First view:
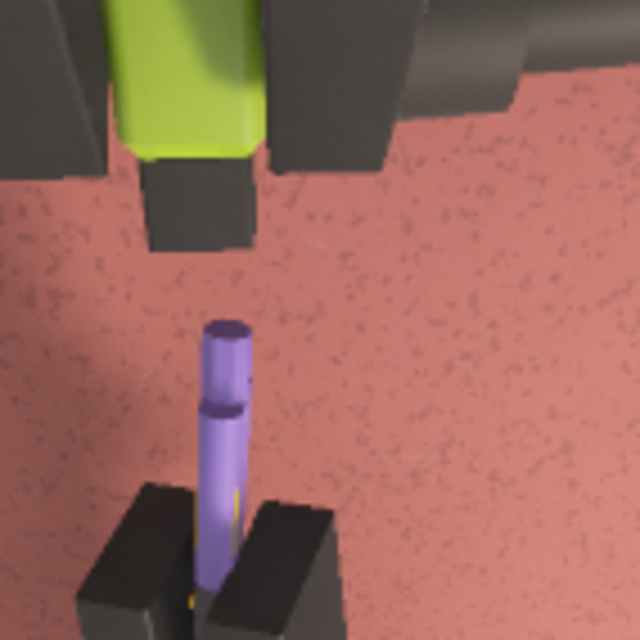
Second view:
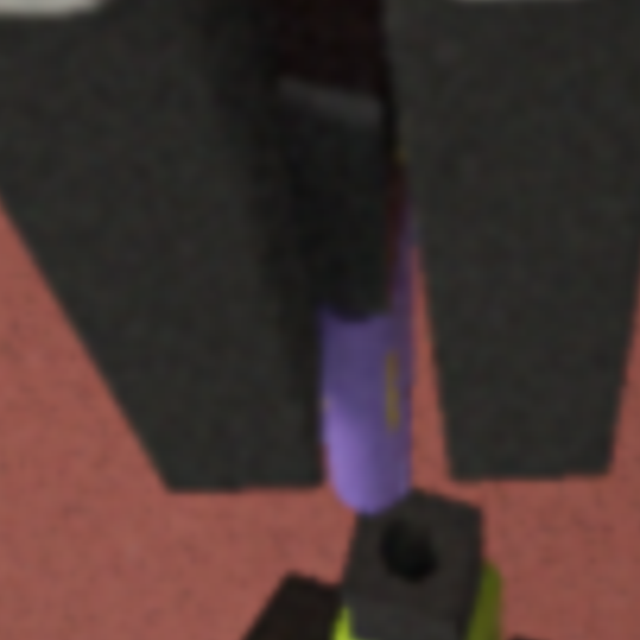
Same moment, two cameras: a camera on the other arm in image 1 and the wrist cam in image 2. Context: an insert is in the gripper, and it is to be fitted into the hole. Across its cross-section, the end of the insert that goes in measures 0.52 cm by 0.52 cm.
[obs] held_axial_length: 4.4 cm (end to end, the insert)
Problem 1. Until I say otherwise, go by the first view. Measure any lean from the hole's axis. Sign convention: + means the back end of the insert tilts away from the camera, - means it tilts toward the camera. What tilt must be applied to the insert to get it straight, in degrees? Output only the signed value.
+7

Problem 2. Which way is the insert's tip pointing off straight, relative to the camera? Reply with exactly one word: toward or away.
away

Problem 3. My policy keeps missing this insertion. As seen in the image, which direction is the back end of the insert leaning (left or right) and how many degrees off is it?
Left, 6 degrees

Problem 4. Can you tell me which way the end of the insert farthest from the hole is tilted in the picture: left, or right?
Left

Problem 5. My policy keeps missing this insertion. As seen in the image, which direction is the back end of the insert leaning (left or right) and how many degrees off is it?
Left, 6 degrees

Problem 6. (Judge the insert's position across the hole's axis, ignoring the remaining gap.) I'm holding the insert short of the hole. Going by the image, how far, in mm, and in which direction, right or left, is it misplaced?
1.7 mm, right

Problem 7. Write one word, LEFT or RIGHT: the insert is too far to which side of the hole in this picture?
RIGHT
